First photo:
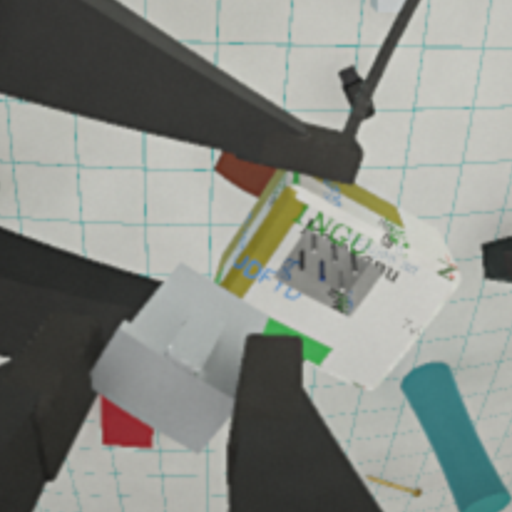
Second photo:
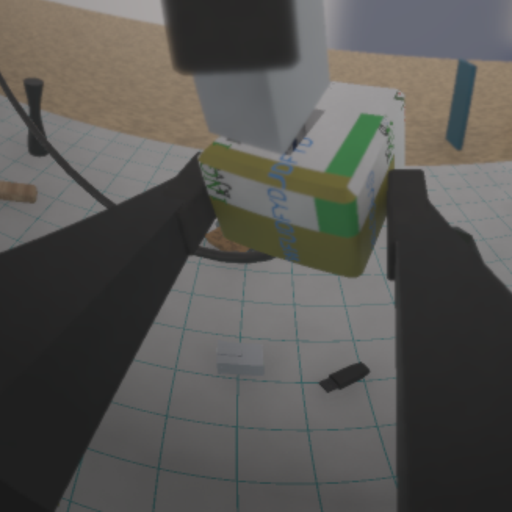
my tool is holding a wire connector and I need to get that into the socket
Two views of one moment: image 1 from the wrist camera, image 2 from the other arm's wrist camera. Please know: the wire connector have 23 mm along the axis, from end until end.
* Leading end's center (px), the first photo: [208, 312]
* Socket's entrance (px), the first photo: [329, 274]
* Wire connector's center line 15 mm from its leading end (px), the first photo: [179, 362]
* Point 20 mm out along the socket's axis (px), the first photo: [333, 334]
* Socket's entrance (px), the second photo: [282, 126]
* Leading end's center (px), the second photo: [273, 109]
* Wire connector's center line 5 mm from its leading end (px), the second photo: [267, 80]
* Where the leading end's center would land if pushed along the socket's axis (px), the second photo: [287, 190]
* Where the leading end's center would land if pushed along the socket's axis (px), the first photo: [220, 270]
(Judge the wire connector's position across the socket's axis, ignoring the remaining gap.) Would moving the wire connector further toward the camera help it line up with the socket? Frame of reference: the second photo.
No
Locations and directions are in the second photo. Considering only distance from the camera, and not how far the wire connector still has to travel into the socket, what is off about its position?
It is too close to the camera
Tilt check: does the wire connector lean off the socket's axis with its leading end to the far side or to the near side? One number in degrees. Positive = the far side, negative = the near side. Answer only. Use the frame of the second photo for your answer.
7
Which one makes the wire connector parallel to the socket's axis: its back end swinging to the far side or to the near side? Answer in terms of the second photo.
Far side
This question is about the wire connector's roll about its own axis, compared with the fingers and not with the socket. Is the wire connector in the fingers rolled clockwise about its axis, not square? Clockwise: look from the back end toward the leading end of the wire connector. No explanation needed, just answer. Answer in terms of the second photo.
Yes
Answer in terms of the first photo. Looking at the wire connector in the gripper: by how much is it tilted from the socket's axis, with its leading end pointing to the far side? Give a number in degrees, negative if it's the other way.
1
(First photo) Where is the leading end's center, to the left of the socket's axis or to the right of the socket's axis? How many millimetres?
18.8 mm left
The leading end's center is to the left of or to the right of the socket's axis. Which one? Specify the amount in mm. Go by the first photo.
18.8 mm left
